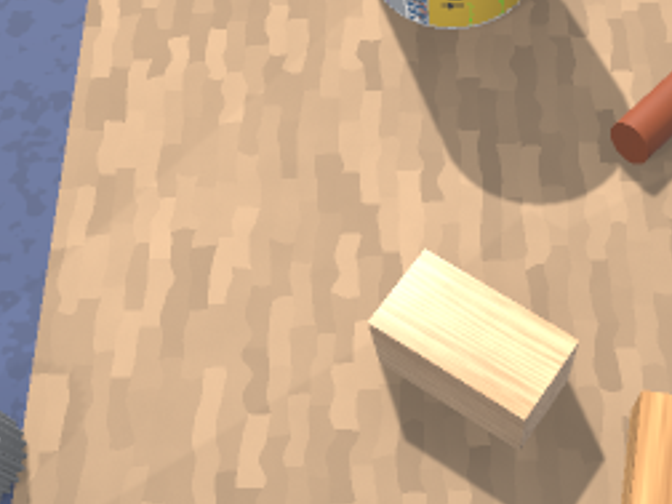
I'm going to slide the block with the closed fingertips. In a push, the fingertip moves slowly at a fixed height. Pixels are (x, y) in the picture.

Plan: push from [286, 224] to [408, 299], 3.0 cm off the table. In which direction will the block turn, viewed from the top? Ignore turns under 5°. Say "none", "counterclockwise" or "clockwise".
none

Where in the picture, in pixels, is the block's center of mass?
[473, 352]

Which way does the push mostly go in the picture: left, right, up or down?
right
